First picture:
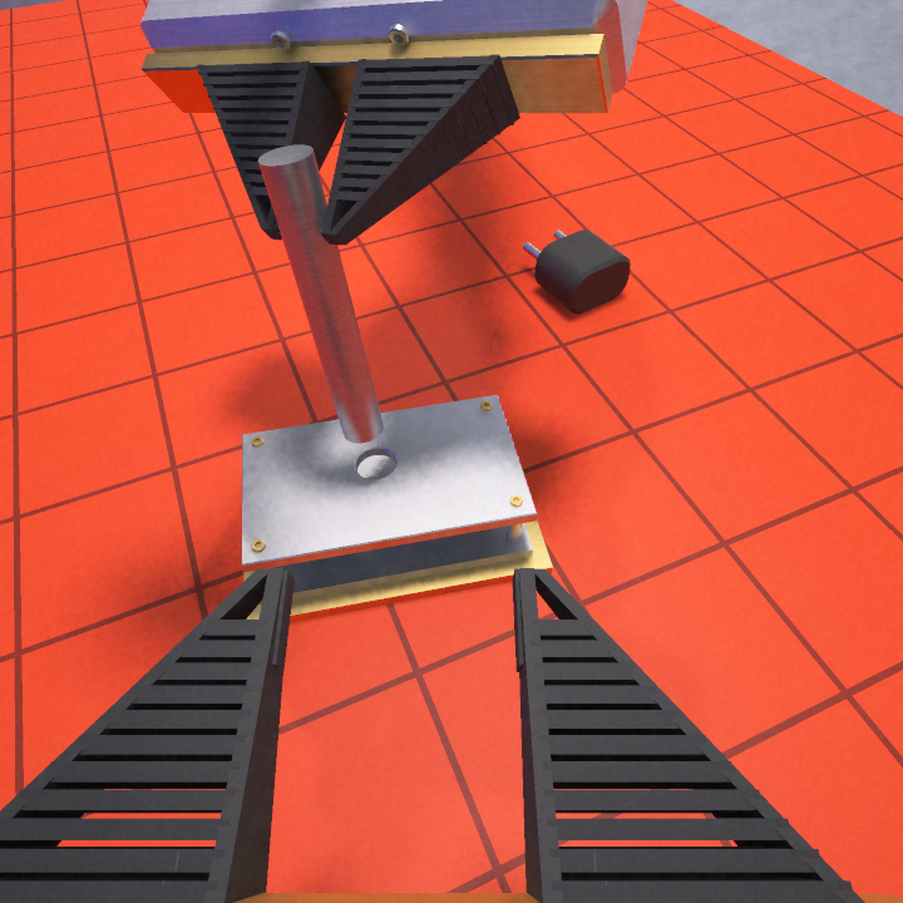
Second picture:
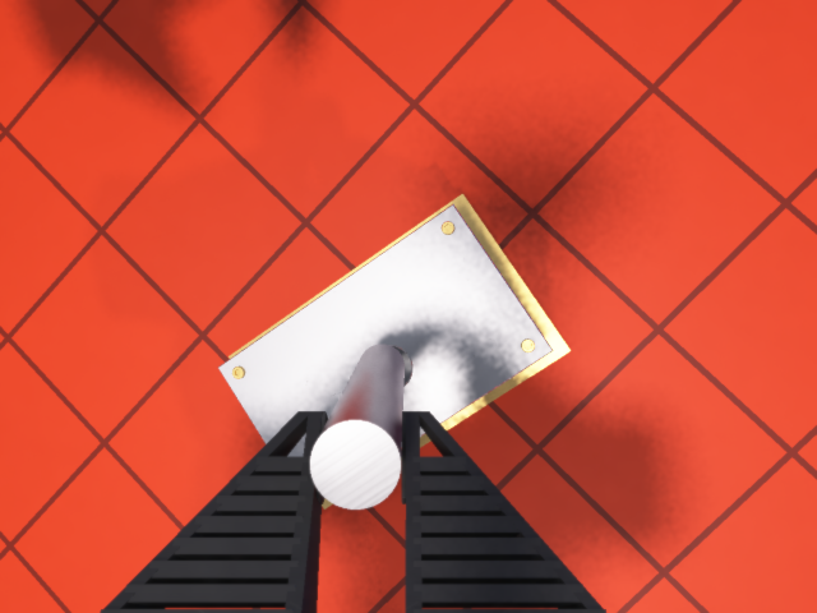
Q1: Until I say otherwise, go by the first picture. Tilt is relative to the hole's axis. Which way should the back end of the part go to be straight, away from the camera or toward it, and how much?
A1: Toward the camera, 8 degrees.

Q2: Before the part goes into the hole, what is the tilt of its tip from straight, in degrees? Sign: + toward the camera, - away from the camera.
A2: +8°

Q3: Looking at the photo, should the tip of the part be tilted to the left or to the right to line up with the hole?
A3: To the left.

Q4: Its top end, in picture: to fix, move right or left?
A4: right

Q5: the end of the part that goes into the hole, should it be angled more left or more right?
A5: left

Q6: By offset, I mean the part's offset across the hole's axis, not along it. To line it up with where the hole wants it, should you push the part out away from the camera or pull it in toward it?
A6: Push out

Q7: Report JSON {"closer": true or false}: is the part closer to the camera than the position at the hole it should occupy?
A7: {"closer": true}

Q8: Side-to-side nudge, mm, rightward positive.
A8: 1.9 mm
